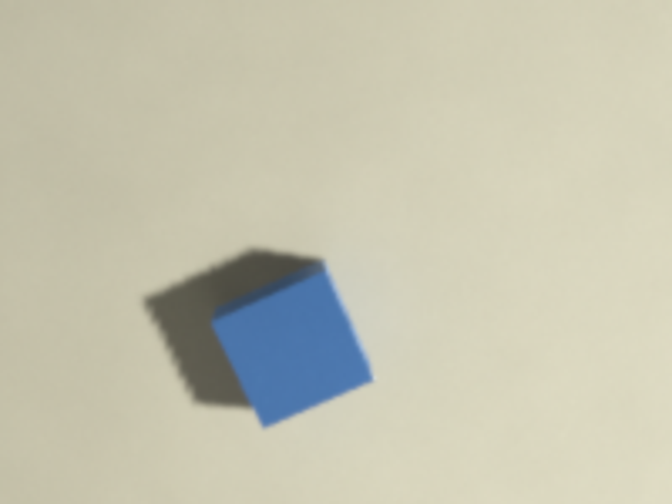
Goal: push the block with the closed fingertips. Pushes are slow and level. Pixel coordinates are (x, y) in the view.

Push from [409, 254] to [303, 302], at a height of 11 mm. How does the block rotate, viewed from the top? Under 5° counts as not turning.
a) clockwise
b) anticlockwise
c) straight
b
